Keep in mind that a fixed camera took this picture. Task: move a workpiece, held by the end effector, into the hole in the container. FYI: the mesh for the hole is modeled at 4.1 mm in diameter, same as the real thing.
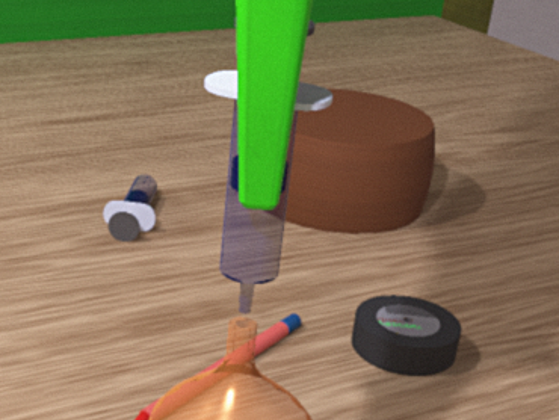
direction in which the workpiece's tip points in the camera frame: [-0.06, 0.89, 0.46]
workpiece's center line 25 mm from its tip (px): (253, 222)
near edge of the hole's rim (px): (242, 327)
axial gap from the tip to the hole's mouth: 3.8 mm
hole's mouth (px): (243, 323)
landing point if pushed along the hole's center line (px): (243, 323)
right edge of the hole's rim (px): (251, 324)
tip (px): (244, 311)

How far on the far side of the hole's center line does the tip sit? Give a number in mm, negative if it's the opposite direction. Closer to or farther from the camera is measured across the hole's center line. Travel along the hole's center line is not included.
0.0
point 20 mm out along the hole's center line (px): (250, 254)
